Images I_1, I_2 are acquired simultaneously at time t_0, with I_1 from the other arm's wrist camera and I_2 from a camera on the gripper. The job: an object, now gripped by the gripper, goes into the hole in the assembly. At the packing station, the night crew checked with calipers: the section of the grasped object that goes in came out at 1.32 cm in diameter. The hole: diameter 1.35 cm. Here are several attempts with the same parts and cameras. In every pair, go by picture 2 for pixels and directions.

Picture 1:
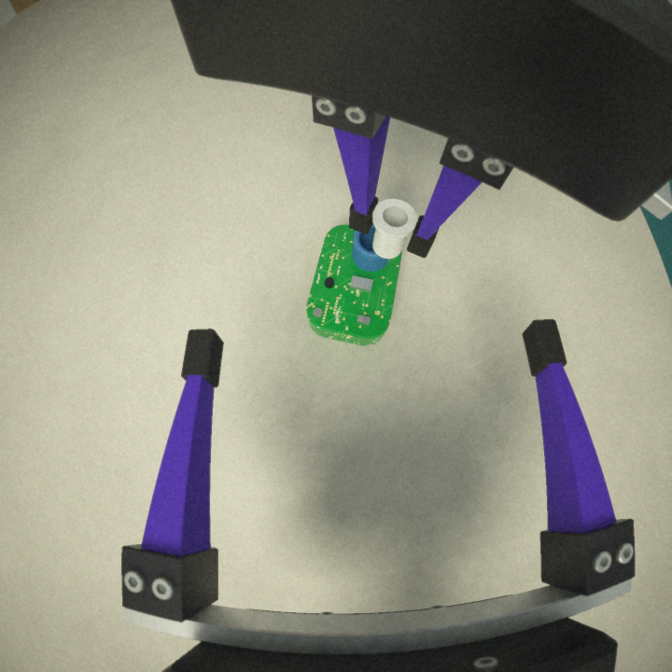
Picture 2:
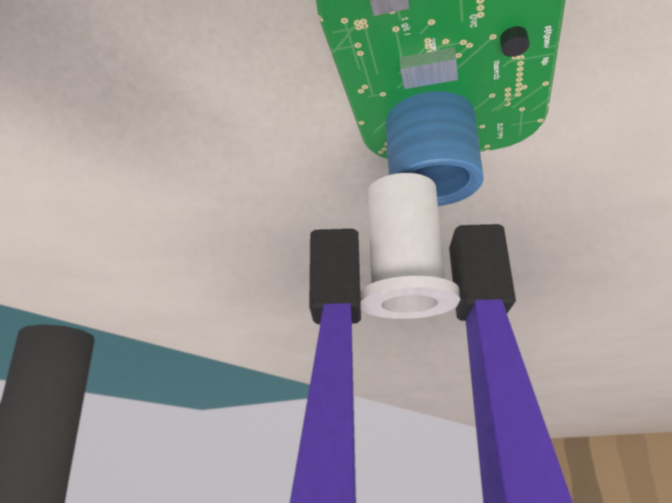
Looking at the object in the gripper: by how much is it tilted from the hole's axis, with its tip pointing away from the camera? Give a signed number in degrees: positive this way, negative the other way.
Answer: 0.1
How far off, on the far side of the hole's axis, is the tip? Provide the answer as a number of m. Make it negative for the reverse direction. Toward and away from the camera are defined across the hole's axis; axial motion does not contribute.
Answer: -0.004
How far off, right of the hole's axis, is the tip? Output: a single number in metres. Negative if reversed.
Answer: -0.007
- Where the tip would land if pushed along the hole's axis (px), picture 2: (400, 179)
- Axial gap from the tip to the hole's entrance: 0.003 m

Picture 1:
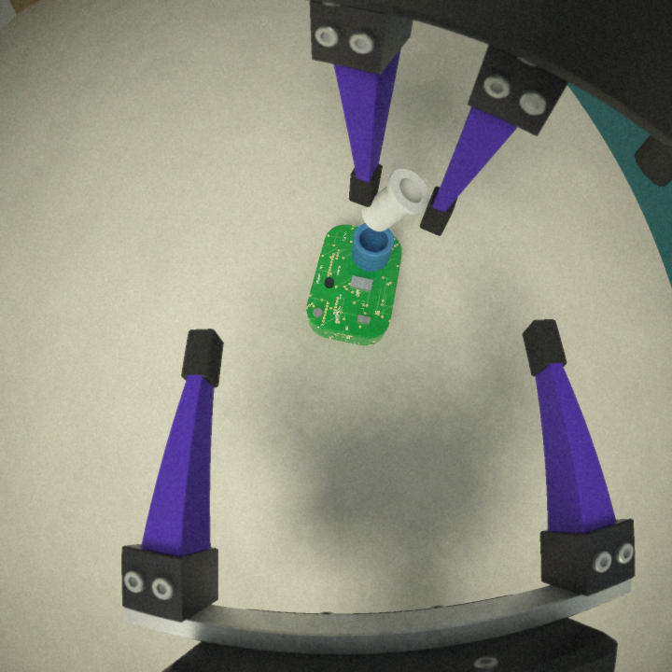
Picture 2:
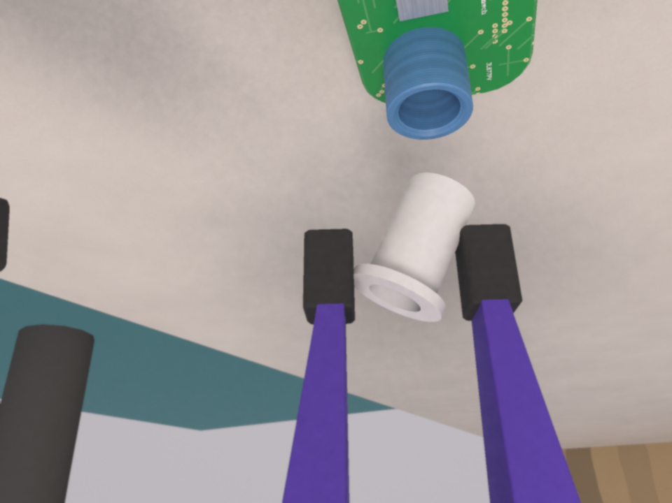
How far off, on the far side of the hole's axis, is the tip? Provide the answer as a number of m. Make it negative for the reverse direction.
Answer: -0.004
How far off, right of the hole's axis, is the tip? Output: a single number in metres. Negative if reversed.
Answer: 0.001
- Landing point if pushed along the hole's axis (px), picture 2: (432, 101)
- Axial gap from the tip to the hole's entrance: 0.023 m

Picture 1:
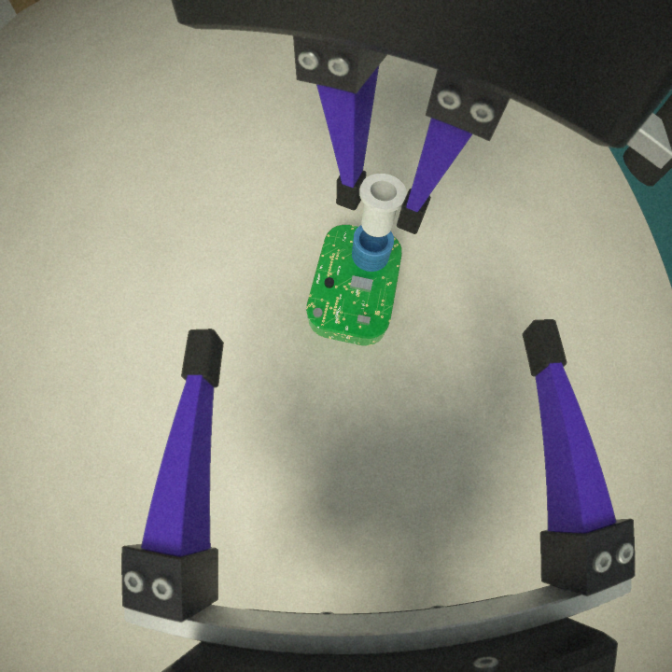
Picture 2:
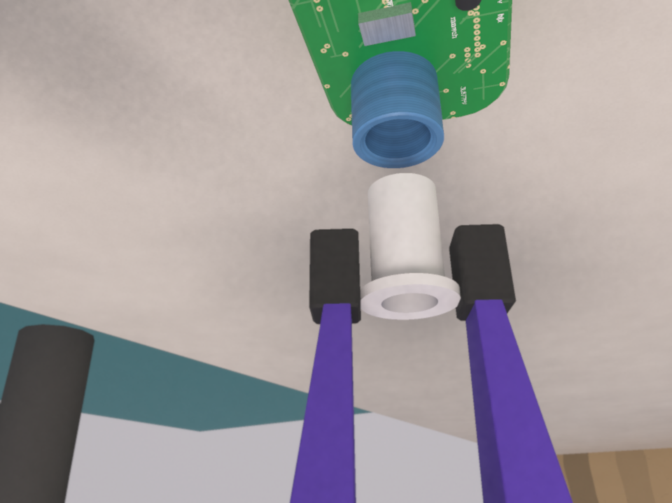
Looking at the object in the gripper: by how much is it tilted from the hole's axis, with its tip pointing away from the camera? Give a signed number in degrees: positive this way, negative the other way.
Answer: 0.0
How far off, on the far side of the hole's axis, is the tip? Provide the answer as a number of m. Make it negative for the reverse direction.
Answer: 0.000
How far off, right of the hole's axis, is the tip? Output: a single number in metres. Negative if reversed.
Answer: 0.000
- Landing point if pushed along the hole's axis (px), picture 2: (398, 143)
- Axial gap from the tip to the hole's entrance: 0.012 m

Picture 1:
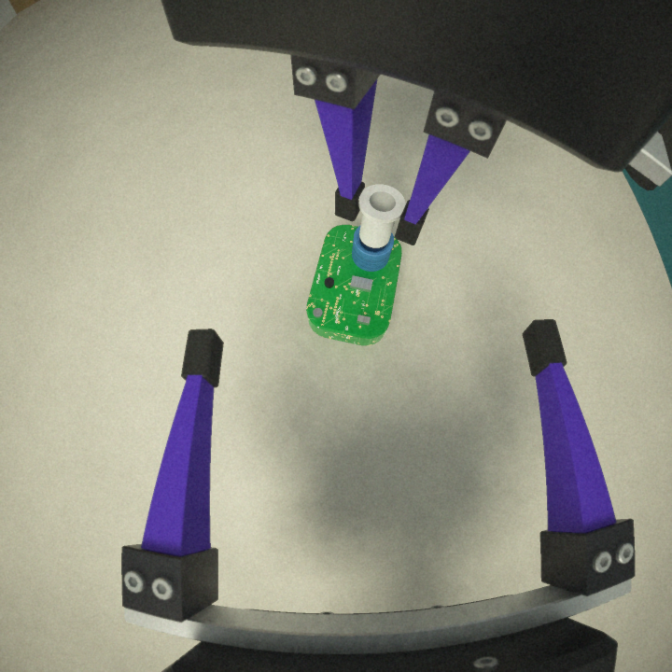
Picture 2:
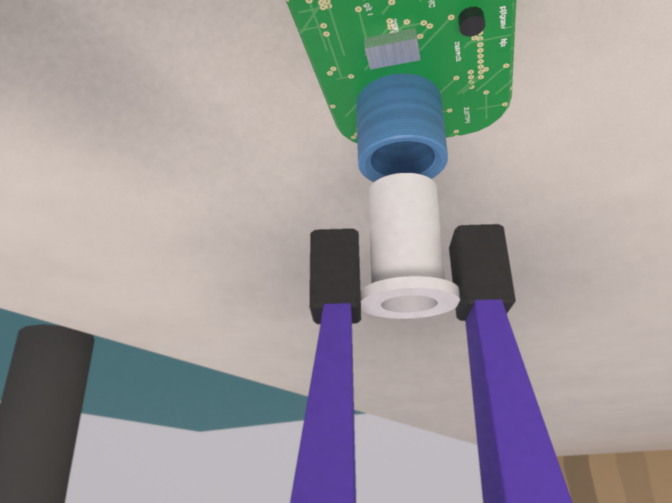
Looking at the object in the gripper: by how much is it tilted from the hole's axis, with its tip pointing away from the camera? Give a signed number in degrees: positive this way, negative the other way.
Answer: -2.4
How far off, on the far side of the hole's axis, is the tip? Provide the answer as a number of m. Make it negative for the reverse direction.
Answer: -0.004
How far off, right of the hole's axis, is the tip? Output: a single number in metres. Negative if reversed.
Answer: 0.000
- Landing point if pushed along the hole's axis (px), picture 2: (399, 152)
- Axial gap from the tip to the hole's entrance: 0.009 m

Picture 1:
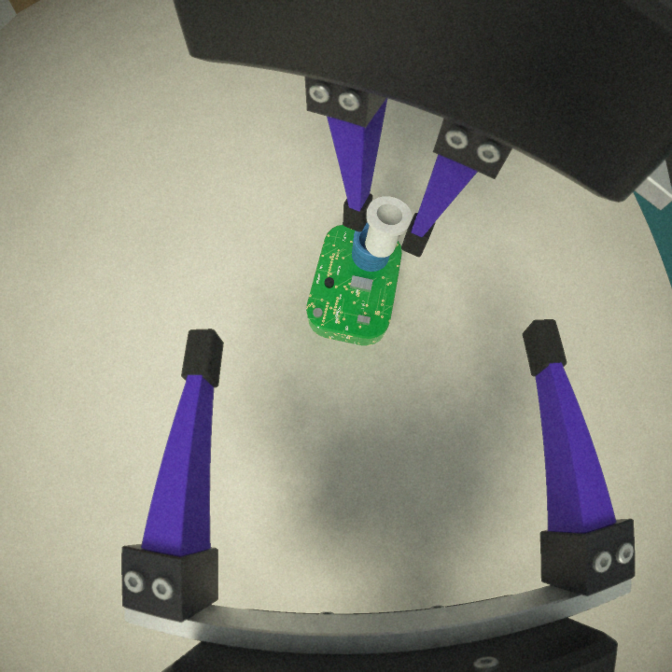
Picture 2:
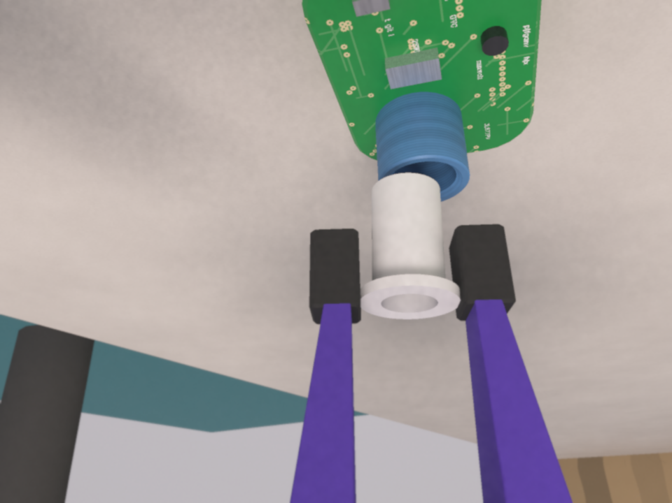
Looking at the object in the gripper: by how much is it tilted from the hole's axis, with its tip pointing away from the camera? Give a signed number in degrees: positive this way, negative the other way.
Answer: -0.5
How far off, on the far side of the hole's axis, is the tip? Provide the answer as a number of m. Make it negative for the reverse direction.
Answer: -0.005
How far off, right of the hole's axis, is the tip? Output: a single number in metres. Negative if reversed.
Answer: -0.004
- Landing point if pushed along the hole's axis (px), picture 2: (404, 171)
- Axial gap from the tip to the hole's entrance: 0.005 m
